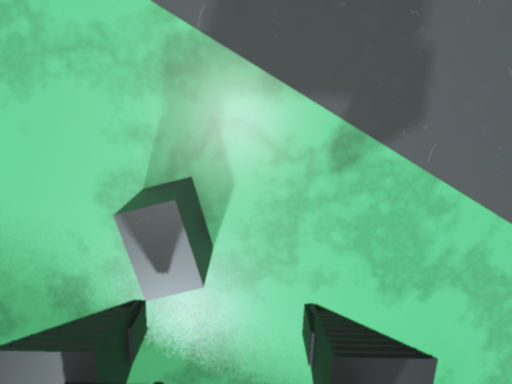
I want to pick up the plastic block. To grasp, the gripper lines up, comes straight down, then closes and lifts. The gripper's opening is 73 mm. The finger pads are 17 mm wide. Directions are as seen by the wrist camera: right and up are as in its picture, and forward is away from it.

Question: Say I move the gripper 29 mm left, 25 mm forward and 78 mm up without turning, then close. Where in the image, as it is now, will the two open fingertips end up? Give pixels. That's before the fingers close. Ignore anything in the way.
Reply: (107, 153) and (243, 157)

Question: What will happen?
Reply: The fingers miss it, and close on air.

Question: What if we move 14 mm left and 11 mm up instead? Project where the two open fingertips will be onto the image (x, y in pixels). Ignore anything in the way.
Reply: (117, 292) and (273, 295)

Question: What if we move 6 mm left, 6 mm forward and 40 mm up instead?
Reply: (137, 229) and (288, 233)

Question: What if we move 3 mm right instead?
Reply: (152, 315) and (308, 318)

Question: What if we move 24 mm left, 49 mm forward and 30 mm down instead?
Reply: (132, 337) and (253, 339)

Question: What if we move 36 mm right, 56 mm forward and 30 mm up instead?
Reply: (232, 237) and (350, 240)

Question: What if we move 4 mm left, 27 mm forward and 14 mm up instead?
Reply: (154, 273) and (289, 276)

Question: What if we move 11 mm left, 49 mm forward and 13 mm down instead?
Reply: (152, 309) and (274, 312)
